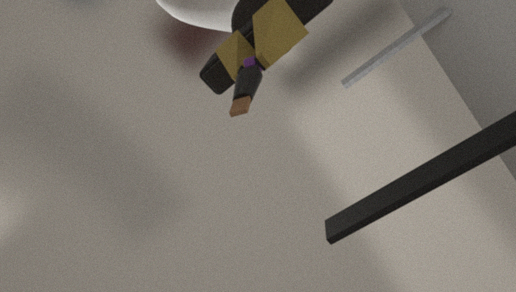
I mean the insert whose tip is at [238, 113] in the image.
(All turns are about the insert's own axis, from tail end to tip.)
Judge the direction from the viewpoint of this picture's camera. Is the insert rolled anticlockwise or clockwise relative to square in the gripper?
clockwise
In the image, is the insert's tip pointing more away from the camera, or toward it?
toward
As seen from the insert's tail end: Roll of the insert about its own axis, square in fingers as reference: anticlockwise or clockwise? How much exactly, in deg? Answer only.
anticlockwise, 22°
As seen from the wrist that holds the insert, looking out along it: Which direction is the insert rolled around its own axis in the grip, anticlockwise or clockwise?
anticlockwise
